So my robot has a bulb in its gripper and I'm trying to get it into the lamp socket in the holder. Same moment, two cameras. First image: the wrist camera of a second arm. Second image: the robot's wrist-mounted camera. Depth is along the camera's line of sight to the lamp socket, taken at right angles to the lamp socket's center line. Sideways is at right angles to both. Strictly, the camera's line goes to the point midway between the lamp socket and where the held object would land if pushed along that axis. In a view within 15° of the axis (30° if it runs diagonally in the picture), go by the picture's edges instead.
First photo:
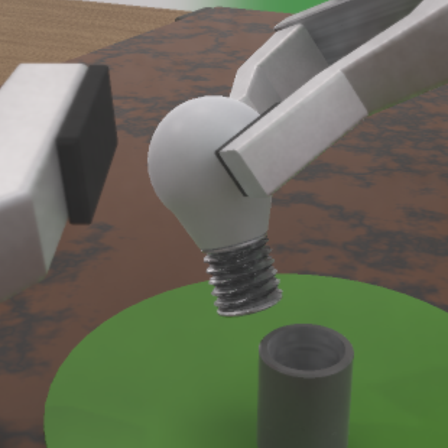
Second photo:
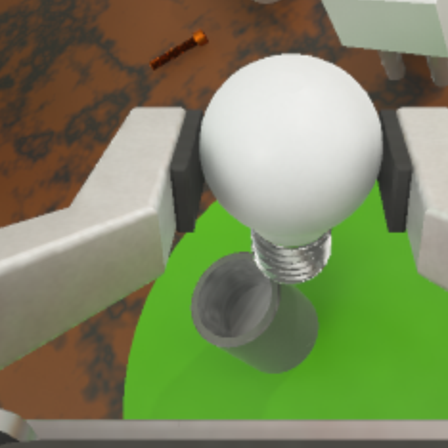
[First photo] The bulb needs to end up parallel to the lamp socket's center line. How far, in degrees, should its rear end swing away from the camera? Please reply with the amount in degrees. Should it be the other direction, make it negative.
-15
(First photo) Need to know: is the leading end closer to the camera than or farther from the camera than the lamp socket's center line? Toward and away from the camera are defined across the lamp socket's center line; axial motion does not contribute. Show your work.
The first photo: leading end at (250, 306), lamp socket at (306, 347)
The second photo: leading end at (291, 251), lamp socket at (233, 297)
Let g be the gap along the axis, d the offset away from the first photo's camera, and s the offset to the right in the first photo
s ≈ -11.1 mm
In the first photo it looks 7.5 mm out along the axis: 0.84 g + 0.54 d + 0.02 s = 7.5
In the second photo it looks -3.4 mm out along the axis: 0.53 g - 0.84 d - 0.13 s = -3.4
Solving: g = 3.9 mm, d = 8.2 mm
Answer: Farther
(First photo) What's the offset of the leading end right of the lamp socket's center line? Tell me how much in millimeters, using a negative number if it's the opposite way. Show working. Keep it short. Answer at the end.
Leading end at (250, 306), lamp socket at (306, 347)
Gap along the axis ≈ 3.9 mm
Pushed straight in, it lands at (250, 323)
Its miss has a component of 56.8 px left
Scale that way ≈ 5.1 px/mm
Offset = 56.8 / 5.1 = 11.1 mm
Answer: -11.1
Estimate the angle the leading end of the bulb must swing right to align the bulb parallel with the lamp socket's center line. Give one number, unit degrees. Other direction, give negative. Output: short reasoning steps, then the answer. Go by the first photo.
Leading end at (250, 306)
30 mm back along its center line: (213, 160)
If it were straight, that would be at (253, 165)
The difference has a component of 42.3 px left
At about 5.2 px/mm, that's 42.3 / 5.2 = 8.1 mm
Its rear end leans asin(8.1 / 30) = 16° that way, so its leading end points right
Answer: -16
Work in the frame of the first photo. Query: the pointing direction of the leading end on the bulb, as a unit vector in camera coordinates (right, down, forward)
[0.24, 0.97, 0.07]
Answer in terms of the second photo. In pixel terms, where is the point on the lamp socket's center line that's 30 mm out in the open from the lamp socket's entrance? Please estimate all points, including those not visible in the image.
(147, 232)
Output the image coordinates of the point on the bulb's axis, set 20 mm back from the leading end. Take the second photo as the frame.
(291, 186)
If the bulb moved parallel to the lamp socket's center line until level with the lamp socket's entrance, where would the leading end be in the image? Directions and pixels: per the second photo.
(298, 259)
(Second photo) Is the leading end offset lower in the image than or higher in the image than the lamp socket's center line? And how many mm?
12.9 mm higher
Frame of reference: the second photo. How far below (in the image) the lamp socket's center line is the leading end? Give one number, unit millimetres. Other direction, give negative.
-12.9
